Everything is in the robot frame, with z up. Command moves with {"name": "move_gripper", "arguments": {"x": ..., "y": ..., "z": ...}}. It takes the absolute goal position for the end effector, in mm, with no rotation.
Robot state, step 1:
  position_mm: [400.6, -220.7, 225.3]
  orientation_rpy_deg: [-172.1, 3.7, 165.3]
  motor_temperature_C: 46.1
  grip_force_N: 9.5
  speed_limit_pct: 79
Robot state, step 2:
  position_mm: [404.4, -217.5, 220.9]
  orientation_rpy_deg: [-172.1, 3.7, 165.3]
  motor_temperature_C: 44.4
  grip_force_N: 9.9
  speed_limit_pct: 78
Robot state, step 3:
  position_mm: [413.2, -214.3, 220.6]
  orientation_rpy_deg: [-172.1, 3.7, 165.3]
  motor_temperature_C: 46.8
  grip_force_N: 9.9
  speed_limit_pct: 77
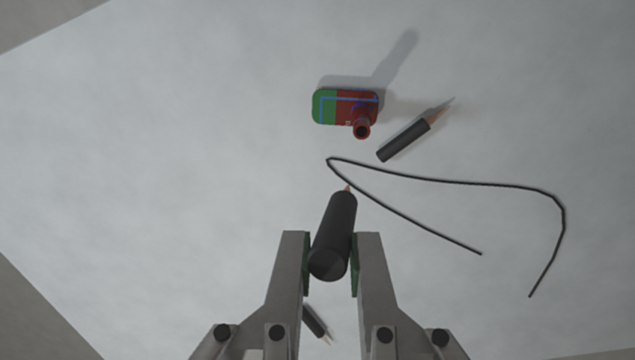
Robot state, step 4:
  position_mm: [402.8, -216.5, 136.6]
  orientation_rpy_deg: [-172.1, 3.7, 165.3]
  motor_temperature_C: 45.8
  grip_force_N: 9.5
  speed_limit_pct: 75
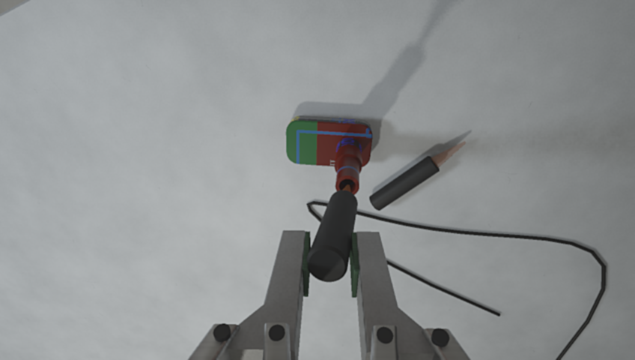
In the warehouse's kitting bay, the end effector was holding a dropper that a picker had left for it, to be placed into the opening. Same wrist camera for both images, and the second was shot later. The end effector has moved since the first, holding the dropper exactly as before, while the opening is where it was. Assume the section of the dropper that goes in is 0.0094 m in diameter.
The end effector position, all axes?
[402.8, -216.5, 136.6]
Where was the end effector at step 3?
[413.2, -214.3, 220.6]
